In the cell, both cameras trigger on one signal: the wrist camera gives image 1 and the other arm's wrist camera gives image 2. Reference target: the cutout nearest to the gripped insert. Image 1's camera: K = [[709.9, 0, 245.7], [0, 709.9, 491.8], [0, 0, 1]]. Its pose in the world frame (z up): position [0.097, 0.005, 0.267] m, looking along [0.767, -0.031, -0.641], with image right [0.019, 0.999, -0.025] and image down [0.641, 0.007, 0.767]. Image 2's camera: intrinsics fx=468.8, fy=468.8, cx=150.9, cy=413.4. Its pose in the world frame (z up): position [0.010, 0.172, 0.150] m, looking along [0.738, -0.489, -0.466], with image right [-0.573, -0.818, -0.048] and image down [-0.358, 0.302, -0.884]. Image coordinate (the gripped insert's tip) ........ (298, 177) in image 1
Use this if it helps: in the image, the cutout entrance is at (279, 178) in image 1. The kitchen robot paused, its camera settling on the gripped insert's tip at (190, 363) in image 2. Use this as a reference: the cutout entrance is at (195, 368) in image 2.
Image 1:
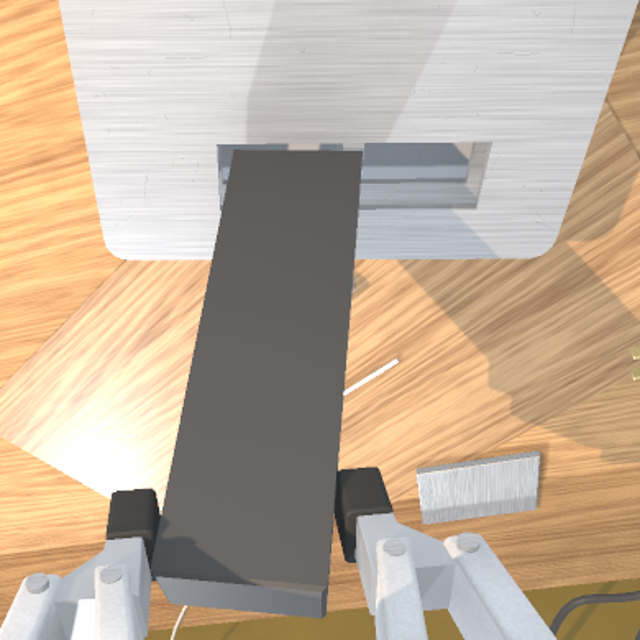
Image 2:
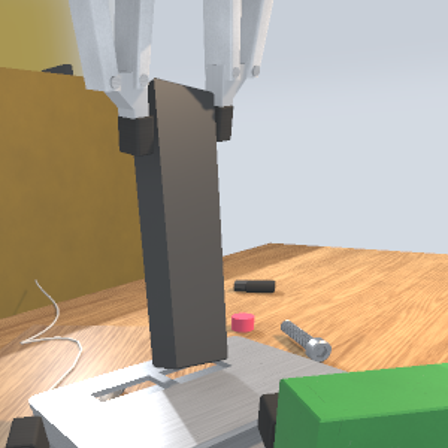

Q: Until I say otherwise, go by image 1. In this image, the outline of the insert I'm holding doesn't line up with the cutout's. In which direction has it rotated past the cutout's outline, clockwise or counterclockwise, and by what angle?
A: Counterclockwise, 2.9°.
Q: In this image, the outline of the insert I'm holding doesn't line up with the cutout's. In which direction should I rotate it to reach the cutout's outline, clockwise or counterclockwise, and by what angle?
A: Clockwise, 2.9°.
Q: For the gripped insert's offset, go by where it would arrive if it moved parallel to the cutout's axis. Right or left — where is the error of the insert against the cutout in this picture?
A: Right
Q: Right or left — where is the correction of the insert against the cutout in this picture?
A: Left
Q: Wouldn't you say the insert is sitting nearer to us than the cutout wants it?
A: Yes
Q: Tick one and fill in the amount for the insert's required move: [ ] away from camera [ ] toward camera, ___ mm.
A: Away from camera, 3 mm
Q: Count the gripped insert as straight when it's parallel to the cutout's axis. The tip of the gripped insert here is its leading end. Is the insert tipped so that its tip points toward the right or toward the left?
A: Its tip points toward the right.
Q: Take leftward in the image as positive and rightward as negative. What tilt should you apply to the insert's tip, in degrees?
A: 6.9°
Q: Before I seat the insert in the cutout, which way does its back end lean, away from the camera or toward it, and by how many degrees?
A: Away from the camera, by 13.1 degrees.
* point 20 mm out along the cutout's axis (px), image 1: (279, 210)
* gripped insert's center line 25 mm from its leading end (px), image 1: (290, 236)
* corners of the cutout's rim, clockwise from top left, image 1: (216, 144), (343, 143), (337, 209), (220, 210)
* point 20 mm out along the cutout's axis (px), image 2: (195, 336)
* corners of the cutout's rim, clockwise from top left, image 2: (158, 372), (208, 355), (232, 365), (181, 383)
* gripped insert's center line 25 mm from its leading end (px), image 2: (187, 319)
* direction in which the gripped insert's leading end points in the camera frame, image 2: [0.09, 0.97, 0.23]
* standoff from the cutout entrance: 6 mm
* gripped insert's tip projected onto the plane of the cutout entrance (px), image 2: (191, 372)
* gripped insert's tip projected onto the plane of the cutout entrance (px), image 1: (298, 169)
